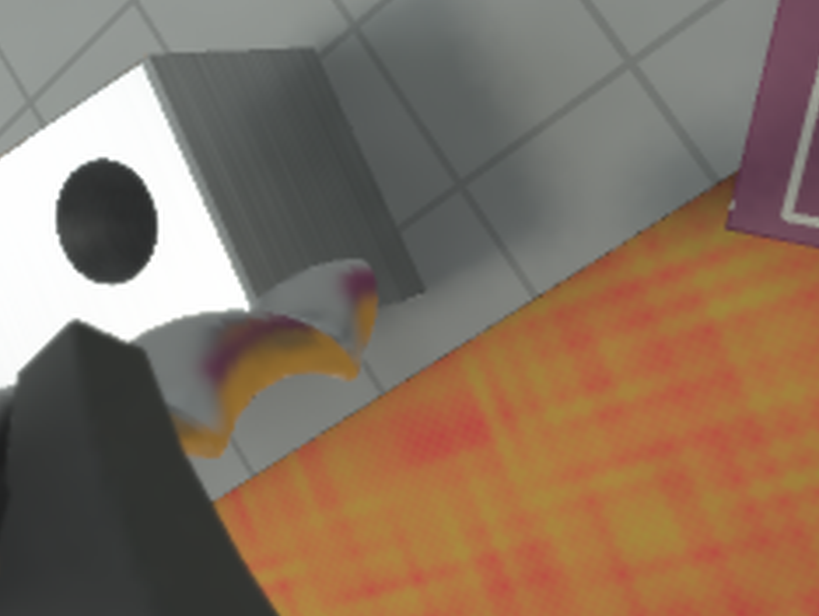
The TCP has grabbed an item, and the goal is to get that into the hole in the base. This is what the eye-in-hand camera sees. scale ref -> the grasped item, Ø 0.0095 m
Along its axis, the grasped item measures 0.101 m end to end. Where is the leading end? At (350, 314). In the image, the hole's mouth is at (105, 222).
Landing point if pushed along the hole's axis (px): (352, 314)
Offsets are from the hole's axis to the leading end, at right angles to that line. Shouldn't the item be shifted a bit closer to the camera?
No
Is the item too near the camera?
Yes
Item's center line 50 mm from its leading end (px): (6, 475)
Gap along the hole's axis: 0.4 mm
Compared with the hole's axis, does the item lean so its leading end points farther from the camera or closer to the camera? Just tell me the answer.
Farther
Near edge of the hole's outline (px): (156, 207)
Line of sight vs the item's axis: 23.3 degrees
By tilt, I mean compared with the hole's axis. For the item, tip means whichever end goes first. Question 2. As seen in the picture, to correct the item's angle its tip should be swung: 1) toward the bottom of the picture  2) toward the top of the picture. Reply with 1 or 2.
1
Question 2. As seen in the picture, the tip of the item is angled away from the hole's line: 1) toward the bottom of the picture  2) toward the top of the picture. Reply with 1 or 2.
2
